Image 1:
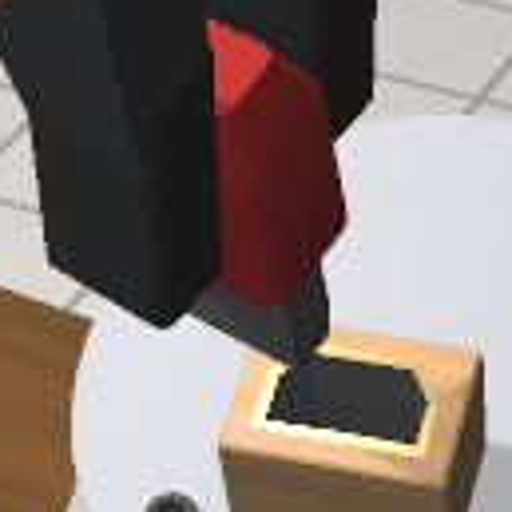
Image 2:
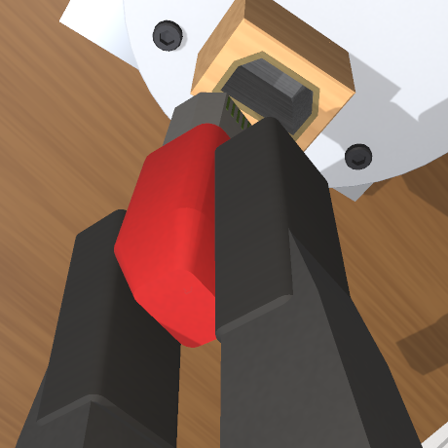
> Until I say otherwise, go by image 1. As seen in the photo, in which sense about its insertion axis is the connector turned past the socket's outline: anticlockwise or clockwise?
clockwise

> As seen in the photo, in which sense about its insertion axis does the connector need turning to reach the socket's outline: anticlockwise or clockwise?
anticlockwise

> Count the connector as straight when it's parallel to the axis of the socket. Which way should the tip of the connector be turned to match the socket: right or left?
Left

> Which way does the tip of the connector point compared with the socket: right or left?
Right

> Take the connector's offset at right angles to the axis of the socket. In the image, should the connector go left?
No

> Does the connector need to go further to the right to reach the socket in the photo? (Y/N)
Y

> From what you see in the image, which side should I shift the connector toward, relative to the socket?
The right

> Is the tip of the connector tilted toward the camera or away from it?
away

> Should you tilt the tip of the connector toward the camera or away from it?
toward

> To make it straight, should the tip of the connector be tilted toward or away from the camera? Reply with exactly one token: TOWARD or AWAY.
TOWARD
